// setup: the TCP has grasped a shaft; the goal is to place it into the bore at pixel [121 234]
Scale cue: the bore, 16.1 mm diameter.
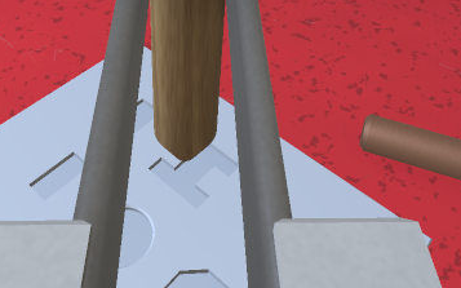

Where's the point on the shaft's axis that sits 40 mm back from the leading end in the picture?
[187, 20]

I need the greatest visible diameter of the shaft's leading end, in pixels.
22 px

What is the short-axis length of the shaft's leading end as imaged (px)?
18 px

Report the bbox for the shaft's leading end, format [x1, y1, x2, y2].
[174, 143, 195, 161]

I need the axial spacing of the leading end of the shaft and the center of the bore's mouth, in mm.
26 mm

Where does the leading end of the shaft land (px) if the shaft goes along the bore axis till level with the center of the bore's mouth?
[184, 215]

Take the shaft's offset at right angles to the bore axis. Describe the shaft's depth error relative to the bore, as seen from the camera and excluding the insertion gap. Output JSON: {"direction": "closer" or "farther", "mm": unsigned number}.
{"direction": "farther", "mm": 4}

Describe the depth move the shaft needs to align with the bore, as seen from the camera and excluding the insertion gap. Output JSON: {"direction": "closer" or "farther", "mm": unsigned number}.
{"direction": "closer", "mm": 4}
